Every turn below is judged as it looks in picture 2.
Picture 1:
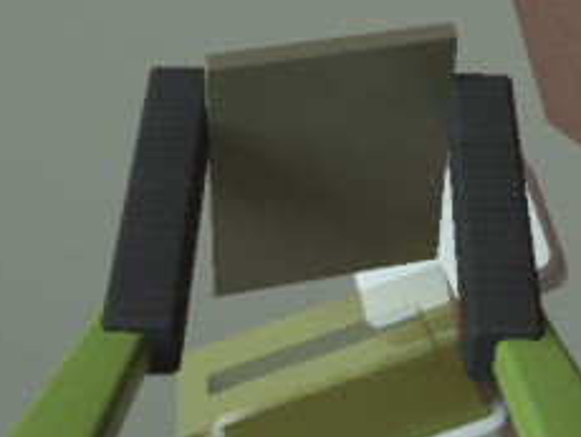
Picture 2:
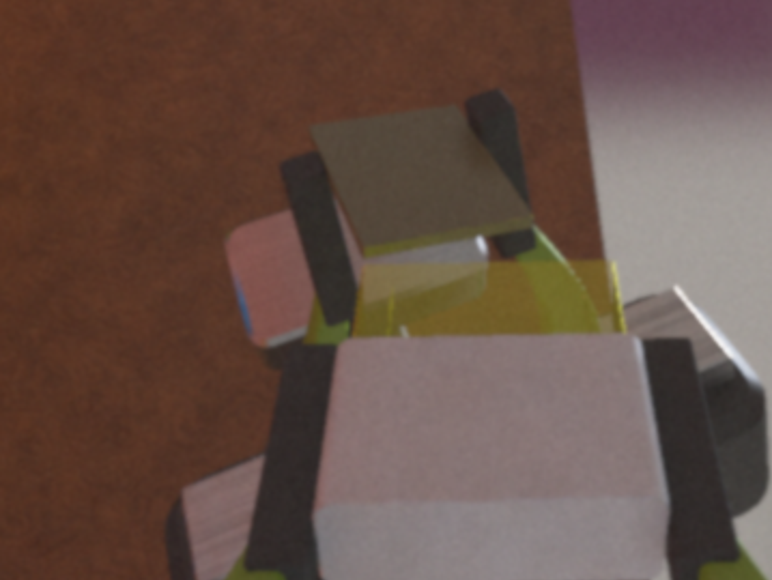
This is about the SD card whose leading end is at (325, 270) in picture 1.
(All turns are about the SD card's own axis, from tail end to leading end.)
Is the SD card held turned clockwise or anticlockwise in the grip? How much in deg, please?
Clockwise, 12 degrees
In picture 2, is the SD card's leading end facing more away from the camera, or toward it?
Toward
